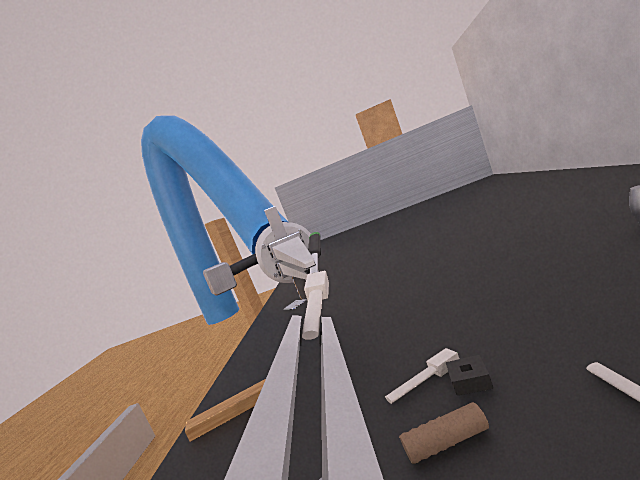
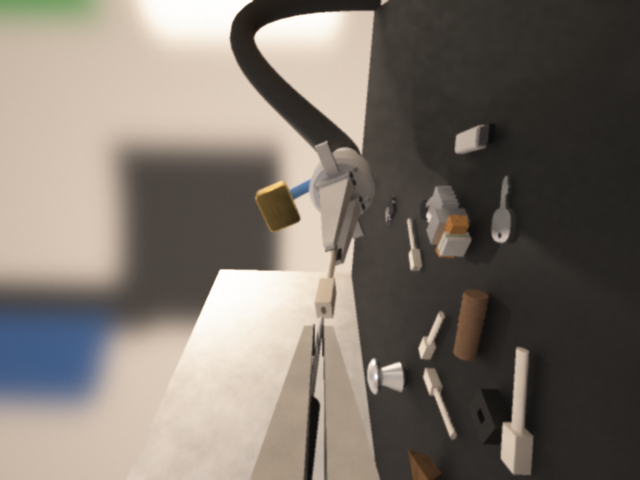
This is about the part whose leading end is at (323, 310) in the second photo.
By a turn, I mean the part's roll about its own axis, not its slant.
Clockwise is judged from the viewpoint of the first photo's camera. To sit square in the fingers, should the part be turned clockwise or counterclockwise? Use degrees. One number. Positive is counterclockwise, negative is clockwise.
-17
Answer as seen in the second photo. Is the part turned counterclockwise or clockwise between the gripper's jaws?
Clockwise
